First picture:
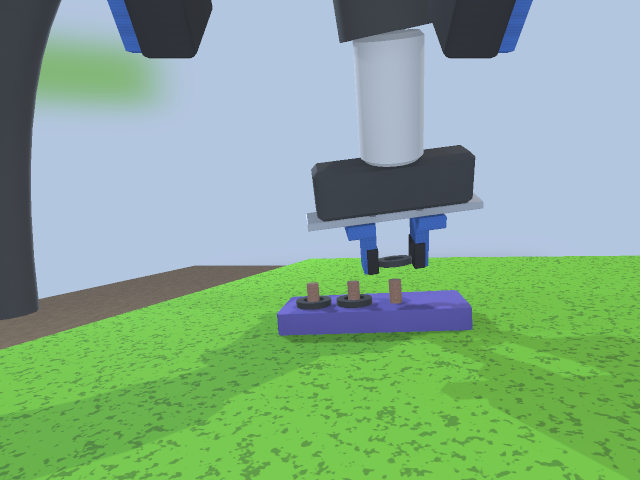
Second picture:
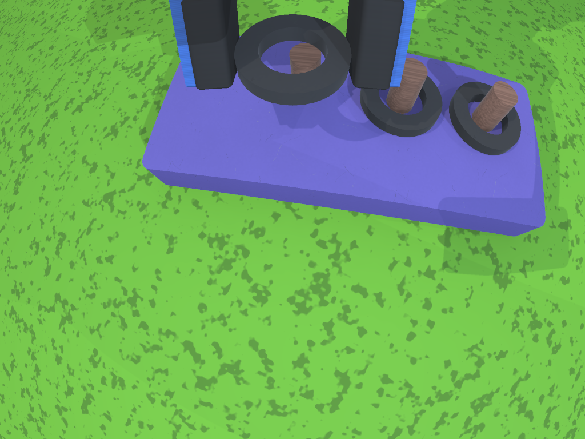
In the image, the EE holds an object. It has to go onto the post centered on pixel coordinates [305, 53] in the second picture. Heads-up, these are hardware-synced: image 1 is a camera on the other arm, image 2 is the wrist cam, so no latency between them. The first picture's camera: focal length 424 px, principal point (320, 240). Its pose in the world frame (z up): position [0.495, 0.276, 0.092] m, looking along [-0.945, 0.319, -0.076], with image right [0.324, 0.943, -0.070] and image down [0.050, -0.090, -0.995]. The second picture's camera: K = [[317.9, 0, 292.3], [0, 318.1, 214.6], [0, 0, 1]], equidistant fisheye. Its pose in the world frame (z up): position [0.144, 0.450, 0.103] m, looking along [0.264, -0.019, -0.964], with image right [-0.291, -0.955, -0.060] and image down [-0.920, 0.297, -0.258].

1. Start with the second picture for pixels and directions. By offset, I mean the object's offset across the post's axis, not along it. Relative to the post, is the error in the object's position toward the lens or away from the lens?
Toward the lens
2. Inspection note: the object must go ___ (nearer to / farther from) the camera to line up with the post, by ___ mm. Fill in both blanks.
Farther from, 12 mm
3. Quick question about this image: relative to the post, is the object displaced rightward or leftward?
It's displaced leftward.
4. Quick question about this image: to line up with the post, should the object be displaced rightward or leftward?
It should be displaced rightward.
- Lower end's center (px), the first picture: (394, 264)
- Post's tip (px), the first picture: (394, 279)
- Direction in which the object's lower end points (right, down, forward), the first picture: [0.13, 0.99, 0.10]
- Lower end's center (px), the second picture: (292, 62)
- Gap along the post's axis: 10 mm
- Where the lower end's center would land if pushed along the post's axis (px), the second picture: (295, 86)
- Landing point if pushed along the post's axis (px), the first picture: (395, 276)
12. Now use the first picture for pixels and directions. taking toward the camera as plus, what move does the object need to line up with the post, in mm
+13 mm
